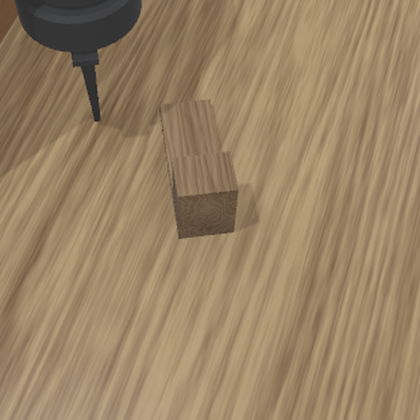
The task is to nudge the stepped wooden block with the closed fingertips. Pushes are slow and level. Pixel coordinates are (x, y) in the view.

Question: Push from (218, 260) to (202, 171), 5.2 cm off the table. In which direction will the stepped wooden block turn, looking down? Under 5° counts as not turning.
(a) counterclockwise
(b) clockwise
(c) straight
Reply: c
